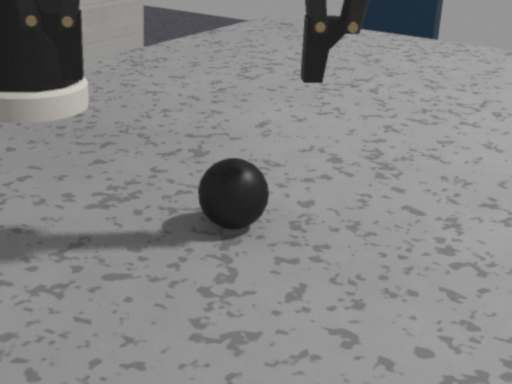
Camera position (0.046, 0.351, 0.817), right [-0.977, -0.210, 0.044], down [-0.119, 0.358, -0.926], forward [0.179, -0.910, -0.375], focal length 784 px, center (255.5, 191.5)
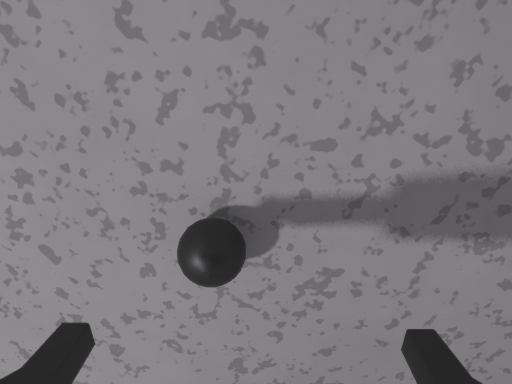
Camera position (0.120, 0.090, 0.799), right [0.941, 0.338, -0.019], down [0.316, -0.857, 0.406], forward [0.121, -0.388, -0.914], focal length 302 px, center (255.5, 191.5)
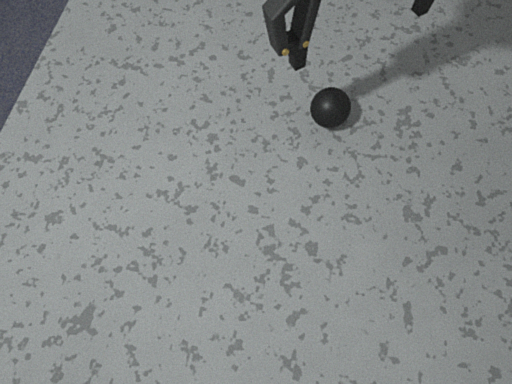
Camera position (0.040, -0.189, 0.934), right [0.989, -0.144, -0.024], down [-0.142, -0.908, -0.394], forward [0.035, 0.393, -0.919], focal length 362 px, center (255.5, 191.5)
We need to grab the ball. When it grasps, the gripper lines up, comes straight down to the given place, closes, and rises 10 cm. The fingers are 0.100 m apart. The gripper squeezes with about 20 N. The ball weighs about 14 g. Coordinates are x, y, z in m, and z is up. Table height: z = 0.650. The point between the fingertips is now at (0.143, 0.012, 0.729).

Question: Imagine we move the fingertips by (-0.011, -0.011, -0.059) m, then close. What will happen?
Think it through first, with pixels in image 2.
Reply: Open fingertips: (127, 246) and (323, 249)
Their height above the table: 0.020 m
Way in: clear.
The fingers overlap it by 0.016 m from their tips.
Width at the pads: 0.034 m
Once gripped, the pads press on it about 10° from head-on.
Weight: about 14 g
Center of mass: (212, 251), 0.004 m horizontally from the middle of where it's gripped
The pads can hold that.
Answer: It's held firmly, and lifts cleanly.
